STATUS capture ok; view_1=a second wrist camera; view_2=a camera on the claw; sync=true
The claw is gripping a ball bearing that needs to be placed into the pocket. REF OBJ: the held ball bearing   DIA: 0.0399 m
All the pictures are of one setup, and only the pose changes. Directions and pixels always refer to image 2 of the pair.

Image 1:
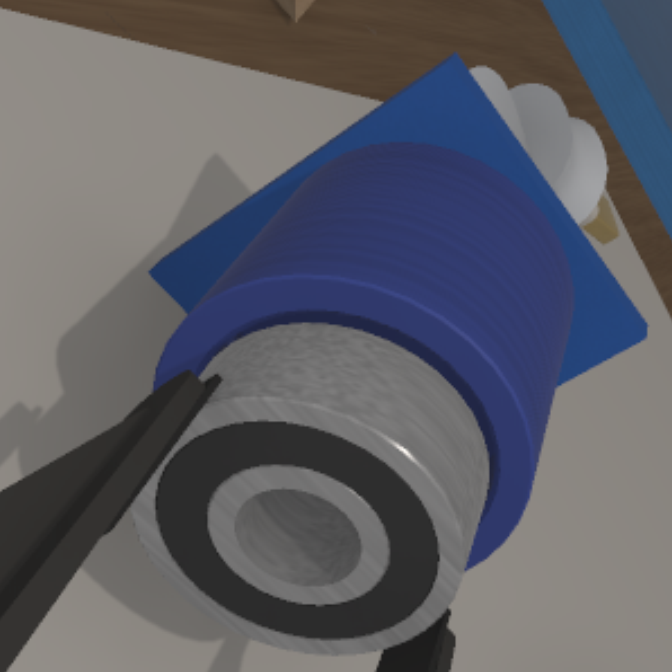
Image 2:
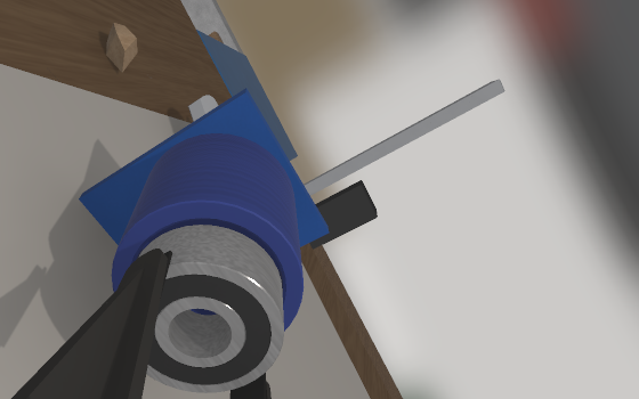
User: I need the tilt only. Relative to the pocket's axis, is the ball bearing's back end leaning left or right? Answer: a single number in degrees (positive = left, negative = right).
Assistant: 0

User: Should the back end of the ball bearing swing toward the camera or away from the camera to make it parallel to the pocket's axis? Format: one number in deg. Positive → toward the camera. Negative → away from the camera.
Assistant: 0
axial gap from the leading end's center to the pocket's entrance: 2 mm

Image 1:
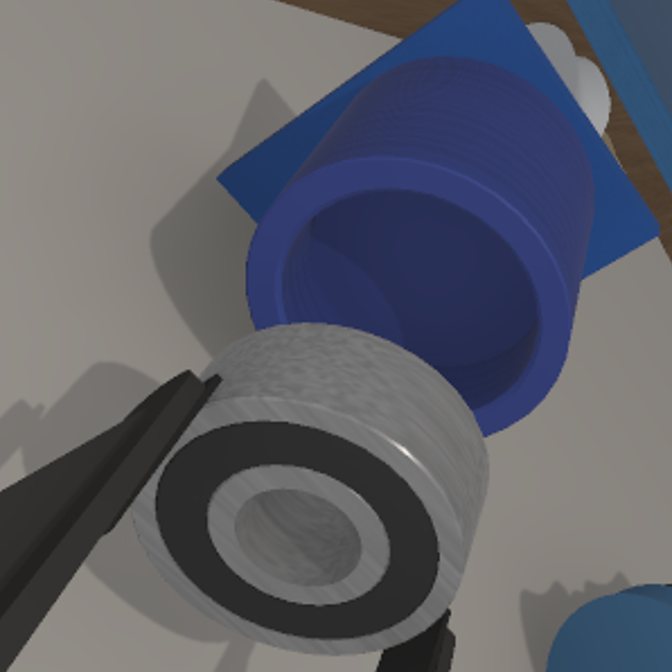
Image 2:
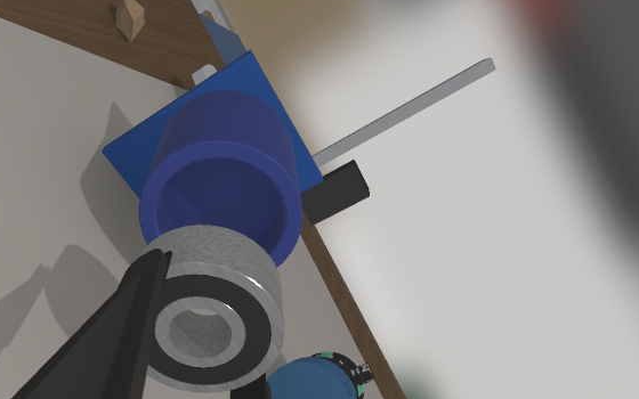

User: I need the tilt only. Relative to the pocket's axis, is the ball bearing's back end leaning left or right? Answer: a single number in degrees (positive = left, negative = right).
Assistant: +1

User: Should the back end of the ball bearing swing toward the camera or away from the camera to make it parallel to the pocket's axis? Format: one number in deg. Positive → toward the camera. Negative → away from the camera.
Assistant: -2
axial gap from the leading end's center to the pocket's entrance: 35 mm

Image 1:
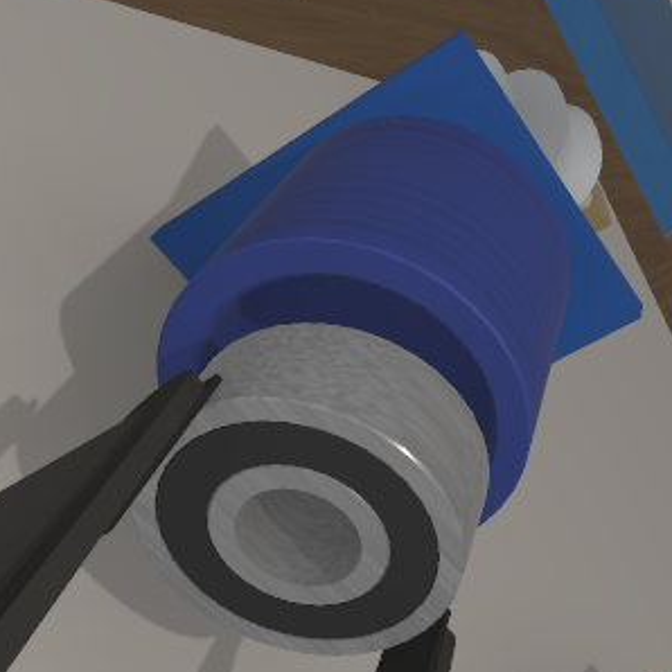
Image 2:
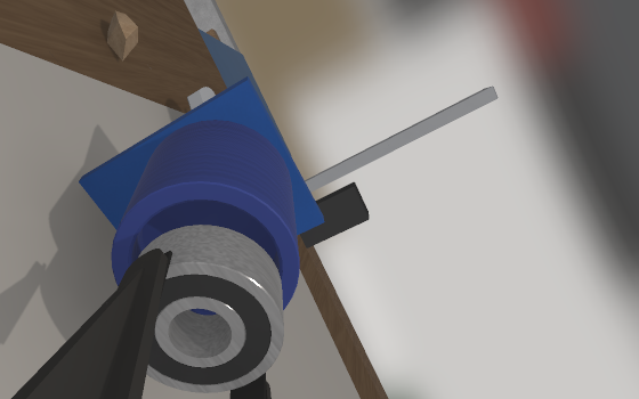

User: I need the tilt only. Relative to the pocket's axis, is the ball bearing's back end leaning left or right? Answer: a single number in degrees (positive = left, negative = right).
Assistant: 0

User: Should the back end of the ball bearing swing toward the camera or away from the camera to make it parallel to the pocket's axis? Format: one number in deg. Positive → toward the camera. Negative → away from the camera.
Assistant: 0
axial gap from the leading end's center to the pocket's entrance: 7 mm

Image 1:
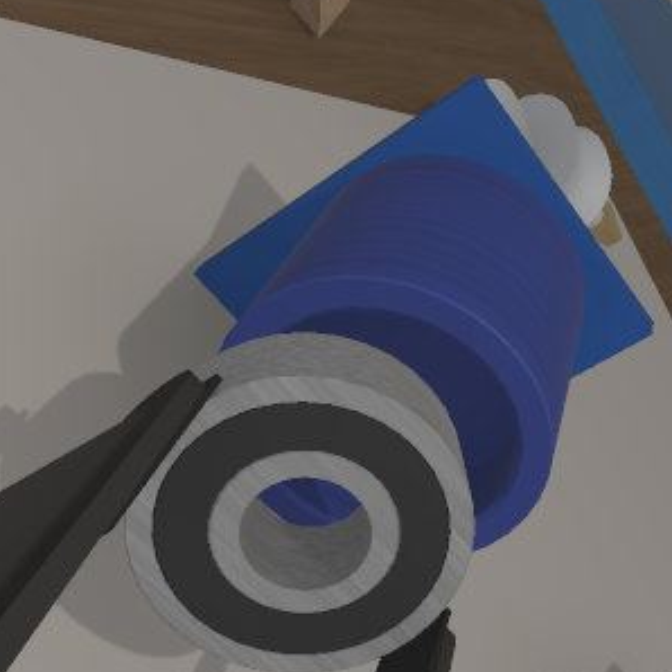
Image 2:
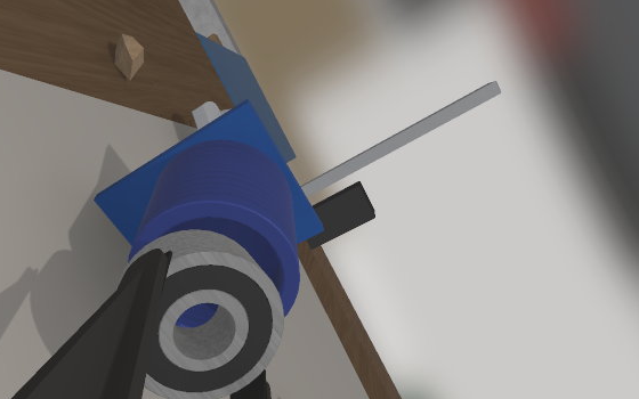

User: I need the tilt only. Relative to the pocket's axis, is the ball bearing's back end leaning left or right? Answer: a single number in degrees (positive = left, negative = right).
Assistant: -15

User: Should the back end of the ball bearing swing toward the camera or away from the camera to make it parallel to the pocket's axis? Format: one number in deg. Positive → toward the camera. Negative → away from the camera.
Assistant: -14
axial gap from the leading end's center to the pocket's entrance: 17 mm

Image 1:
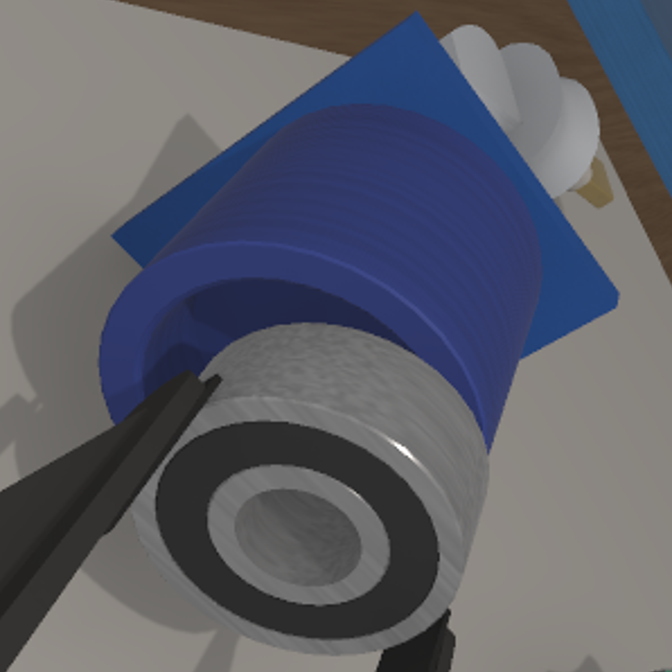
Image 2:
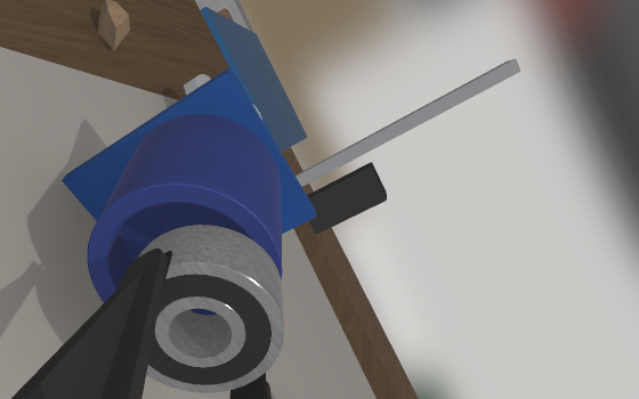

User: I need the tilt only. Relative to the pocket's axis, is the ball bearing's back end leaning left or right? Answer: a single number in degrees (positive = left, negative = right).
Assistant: -1

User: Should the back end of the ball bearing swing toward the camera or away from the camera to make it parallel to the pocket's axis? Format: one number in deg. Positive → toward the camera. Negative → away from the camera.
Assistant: -2
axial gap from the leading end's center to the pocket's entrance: 2 mm
